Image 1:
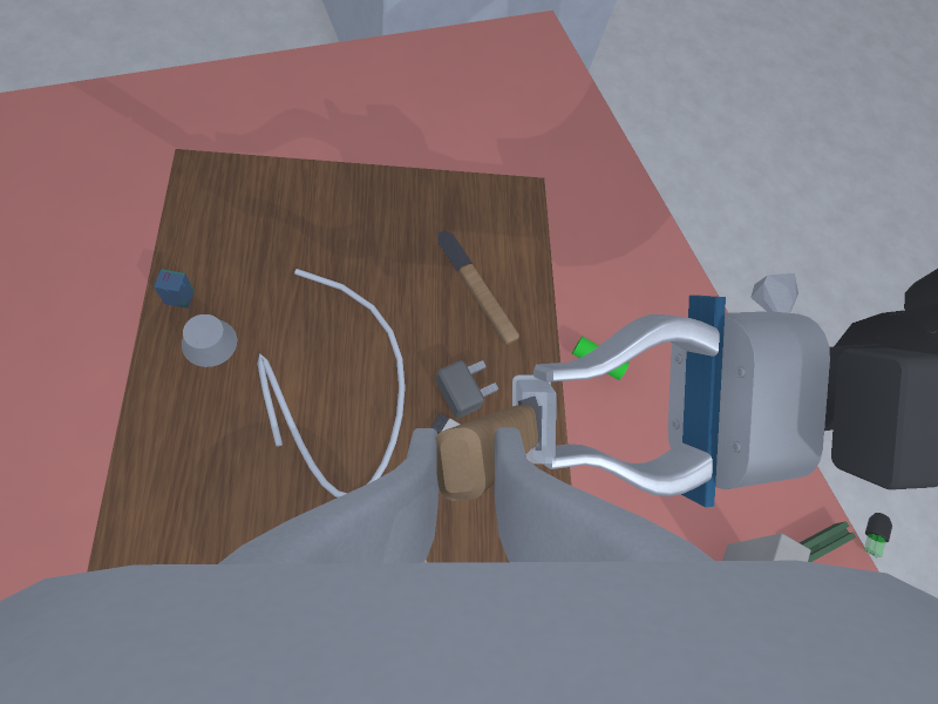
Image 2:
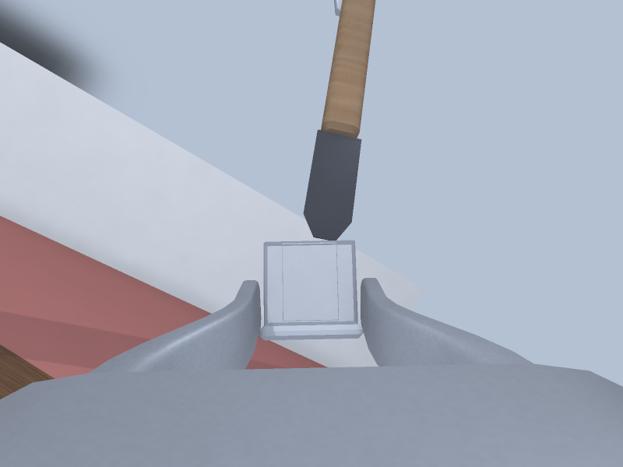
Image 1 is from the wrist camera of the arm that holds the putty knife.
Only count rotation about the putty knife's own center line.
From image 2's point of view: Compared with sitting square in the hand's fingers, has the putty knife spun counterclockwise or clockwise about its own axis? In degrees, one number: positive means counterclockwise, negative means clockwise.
-7
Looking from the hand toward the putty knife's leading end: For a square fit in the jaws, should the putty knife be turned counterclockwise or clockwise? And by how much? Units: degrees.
7 degrees clockwise
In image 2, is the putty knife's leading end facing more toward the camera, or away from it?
toward
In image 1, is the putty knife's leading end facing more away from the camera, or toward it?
away
